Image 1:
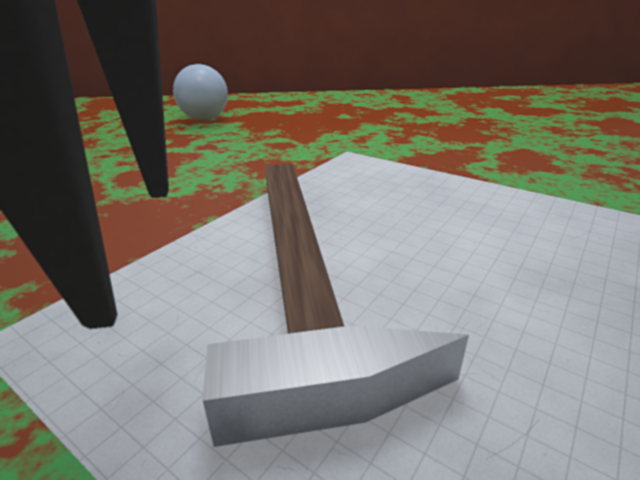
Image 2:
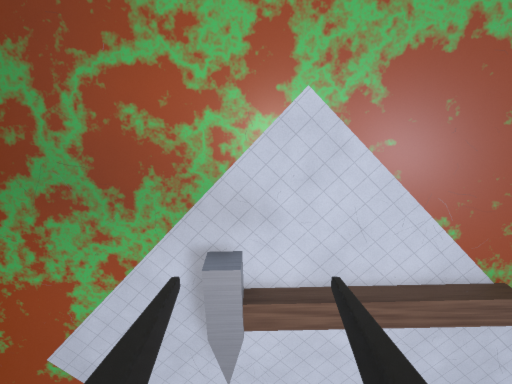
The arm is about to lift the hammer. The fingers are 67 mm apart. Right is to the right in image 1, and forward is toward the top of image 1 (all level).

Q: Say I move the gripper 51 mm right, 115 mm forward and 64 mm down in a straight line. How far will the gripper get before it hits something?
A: About 90 mm
